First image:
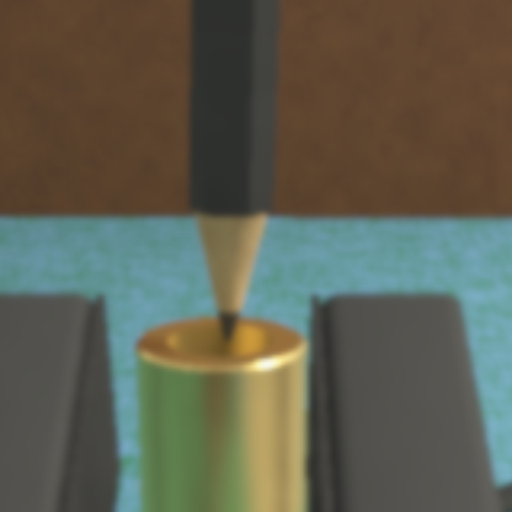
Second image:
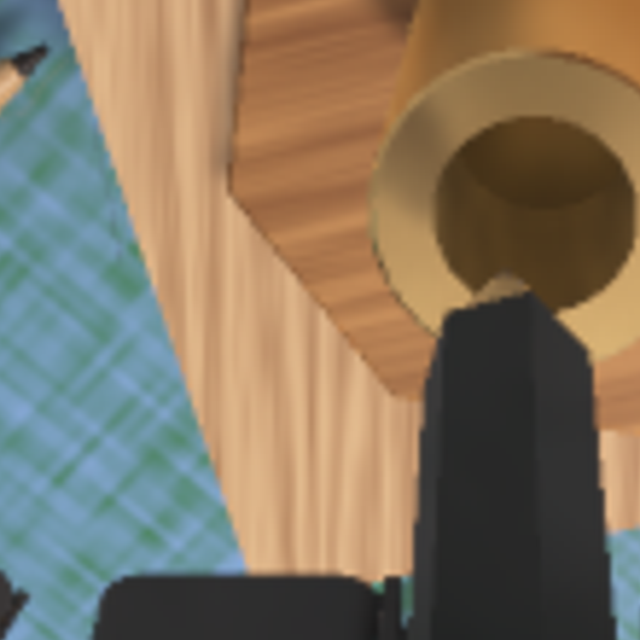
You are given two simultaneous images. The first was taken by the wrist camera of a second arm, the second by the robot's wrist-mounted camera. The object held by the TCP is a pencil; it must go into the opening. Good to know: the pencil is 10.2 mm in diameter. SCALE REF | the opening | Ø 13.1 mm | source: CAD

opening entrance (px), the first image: x=220, y=340
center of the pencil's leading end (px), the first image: x=228, y=340
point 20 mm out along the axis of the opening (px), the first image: x=218, y=181
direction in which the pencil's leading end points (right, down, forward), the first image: [-0.02, 0.96, 0.29]
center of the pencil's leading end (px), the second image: x=505, y=278
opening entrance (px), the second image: x=535, y=217
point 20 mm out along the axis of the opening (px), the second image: x=525, y=329
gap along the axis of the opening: 1.2 mm
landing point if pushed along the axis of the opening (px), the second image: x=505, y=272
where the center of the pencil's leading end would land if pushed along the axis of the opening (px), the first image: x=228, y=350
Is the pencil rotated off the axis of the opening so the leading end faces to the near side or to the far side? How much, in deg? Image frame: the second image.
0 degrees
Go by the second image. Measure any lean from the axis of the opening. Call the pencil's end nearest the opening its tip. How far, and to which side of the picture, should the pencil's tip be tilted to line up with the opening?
2° to the right
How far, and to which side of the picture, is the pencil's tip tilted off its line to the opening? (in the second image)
2° to the left
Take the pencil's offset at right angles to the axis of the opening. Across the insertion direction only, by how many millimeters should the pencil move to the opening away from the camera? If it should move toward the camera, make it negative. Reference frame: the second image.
-3.9 mm
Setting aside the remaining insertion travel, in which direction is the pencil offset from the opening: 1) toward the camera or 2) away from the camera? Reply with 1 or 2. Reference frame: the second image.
2
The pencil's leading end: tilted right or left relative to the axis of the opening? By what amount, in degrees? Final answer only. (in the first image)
left, 2 degrees
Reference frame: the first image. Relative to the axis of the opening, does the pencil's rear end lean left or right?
right
